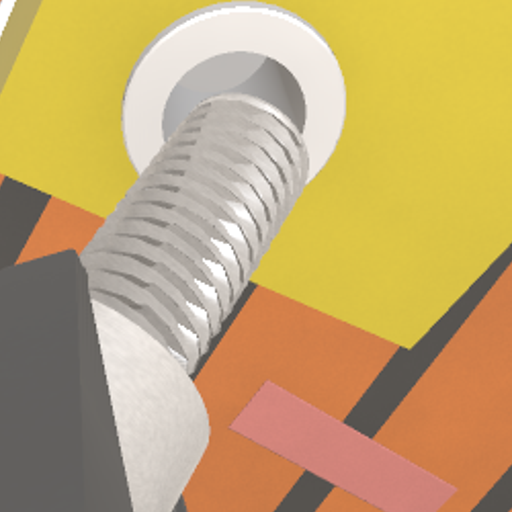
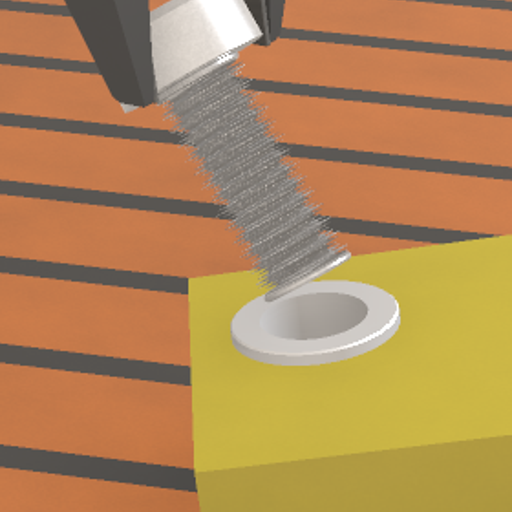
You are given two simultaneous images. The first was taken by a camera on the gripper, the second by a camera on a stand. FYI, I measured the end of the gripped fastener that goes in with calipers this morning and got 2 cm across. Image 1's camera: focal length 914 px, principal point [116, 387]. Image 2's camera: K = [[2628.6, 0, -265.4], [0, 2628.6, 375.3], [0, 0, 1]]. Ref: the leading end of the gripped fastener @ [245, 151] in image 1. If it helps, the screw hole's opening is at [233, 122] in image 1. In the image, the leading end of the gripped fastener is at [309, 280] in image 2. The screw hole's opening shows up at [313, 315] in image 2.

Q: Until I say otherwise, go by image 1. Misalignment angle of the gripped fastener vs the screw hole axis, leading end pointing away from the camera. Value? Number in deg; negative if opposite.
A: -1

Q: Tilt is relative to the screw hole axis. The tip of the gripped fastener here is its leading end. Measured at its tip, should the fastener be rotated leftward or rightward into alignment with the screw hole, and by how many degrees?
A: Leftward, 30°

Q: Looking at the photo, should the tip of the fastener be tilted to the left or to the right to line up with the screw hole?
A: To the left.

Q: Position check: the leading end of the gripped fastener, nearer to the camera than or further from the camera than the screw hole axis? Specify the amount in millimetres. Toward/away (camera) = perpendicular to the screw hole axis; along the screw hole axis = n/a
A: further, 0.6 mm

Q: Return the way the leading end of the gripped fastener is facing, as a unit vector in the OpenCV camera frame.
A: [0.46, -0.71, 0.53]

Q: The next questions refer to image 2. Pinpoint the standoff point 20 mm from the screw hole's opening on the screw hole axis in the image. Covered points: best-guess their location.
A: [301, 225]

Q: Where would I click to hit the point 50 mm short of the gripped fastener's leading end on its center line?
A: [186, 61]

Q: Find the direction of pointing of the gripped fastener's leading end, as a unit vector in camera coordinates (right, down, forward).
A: [0.48, 0.87, -0.03]

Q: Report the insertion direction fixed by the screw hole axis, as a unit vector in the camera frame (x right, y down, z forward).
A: [0.21, 0.89, 0.41]

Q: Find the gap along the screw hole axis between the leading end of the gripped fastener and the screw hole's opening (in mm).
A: 8.3 mm

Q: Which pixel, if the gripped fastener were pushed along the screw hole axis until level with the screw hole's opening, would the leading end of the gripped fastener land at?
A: [314, 317]

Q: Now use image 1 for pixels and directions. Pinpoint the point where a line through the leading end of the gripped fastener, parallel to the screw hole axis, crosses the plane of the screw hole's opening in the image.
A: [239, 124]

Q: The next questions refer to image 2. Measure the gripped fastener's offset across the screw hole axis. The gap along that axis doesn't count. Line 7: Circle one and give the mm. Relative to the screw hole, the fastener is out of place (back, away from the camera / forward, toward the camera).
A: Forward, toward the camera, 0.9 mm

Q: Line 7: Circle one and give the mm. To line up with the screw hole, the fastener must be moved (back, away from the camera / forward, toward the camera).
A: Back, away from the camera, 0.9 mm
